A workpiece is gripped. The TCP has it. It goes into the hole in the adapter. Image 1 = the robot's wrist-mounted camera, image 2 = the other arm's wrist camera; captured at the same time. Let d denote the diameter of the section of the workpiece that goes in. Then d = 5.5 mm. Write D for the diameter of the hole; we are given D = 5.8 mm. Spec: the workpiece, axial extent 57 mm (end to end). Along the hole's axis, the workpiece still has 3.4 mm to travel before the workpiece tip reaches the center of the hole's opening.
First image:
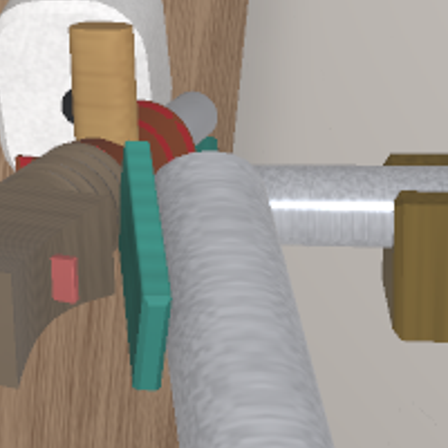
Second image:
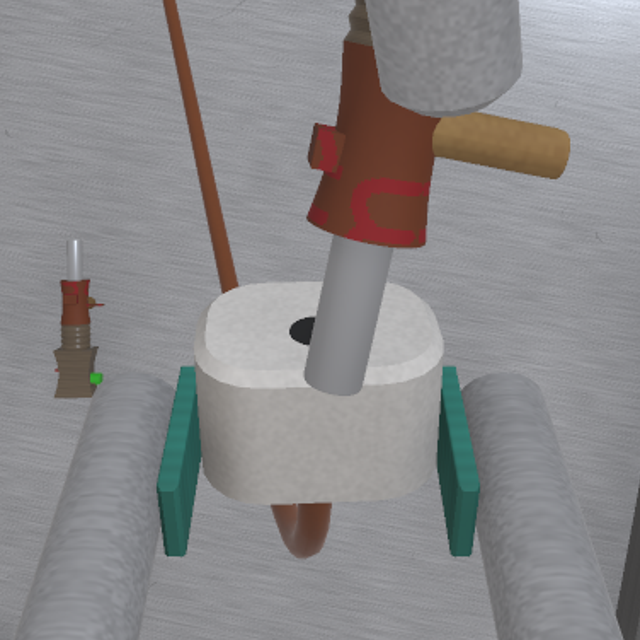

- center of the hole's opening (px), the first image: [84, 107]
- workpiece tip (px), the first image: [195, 113]
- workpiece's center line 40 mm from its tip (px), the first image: [35, 234]
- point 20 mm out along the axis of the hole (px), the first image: [48, 195]
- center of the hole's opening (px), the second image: [315, 330]
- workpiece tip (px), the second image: [332, 383]
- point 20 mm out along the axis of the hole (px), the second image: [314, 159]
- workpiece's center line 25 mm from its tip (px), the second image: [390, 116]
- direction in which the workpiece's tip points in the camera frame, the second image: [-0.20, 0.96, 0.18]
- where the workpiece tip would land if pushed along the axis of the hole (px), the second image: [332, 413]
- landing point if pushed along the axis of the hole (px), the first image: [198, 100]
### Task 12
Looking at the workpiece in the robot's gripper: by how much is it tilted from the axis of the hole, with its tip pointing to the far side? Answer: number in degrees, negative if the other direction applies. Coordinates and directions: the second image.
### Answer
-14
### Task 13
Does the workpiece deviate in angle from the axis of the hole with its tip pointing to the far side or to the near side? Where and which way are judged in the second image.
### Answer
near side
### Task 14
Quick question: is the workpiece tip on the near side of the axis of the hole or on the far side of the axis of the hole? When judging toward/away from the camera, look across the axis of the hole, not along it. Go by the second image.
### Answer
near side
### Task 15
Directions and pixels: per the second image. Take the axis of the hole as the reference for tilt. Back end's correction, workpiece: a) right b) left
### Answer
b
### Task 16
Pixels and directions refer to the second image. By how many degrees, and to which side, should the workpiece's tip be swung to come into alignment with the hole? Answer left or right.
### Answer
12 degrees, right
